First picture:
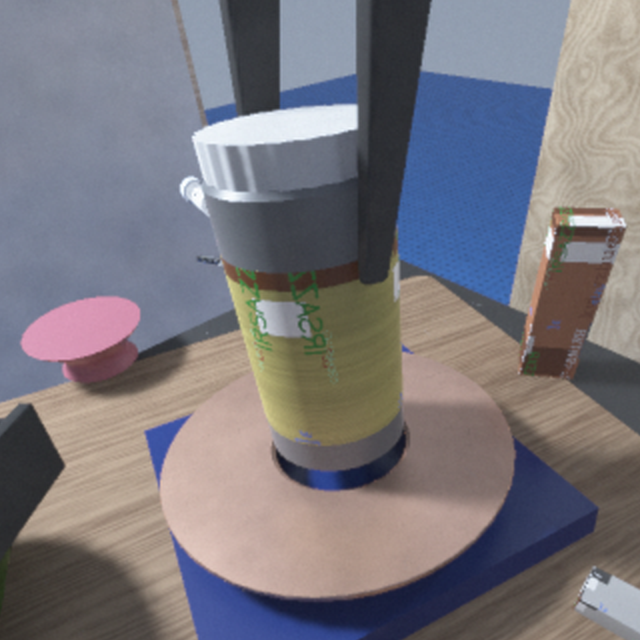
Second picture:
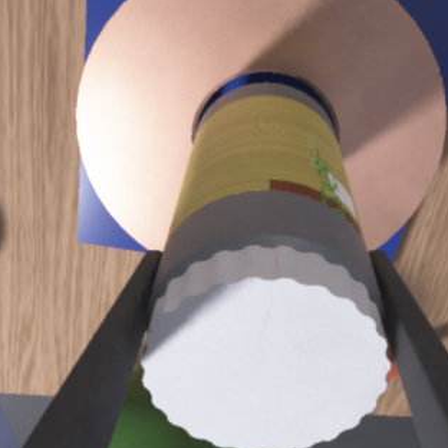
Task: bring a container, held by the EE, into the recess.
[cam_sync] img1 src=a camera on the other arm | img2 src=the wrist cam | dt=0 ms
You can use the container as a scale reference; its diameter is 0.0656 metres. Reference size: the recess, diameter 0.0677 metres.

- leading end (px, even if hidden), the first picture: (338, 426)
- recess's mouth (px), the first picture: (340, 439)
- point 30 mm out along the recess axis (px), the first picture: (333, 392)
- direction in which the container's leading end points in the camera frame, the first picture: [0.09, 0.74, 0.67]
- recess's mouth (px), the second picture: (265, 140)
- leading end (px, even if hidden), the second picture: (265, 148)
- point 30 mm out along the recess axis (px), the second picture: (265, 169)
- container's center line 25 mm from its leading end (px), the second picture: (265, 174)
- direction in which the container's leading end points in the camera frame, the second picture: [0.00, -0.46, 0.89]
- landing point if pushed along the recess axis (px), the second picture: (265, 140)
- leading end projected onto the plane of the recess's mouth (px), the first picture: (340, 439)
